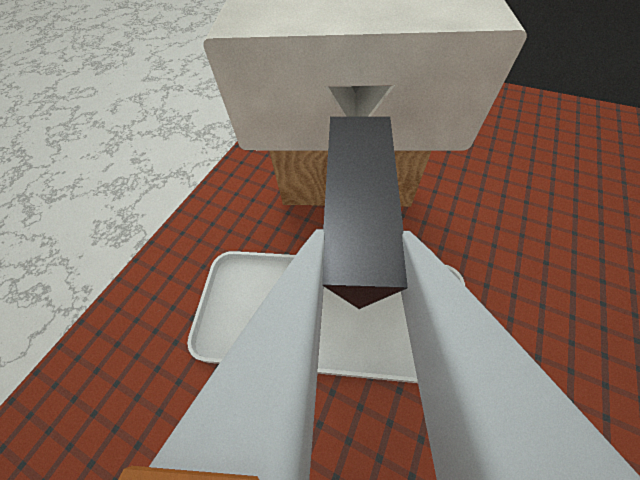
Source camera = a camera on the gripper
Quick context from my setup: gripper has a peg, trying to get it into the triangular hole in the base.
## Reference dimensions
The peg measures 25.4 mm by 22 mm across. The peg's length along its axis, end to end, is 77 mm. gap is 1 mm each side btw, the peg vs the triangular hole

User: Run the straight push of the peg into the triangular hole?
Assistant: Yes. It's lined up and straight, so guide it straight in.
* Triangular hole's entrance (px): (358, 104)
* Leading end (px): (358, 131)
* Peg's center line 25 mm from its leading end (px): (359, 172)
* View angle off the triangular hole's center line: 33°
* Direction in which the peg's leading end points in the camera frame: [0.06, -0.86, 0.51]
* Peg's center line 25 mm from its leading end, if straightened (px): (359, 172)
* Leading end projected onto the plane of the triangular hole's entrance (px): (358, 104)
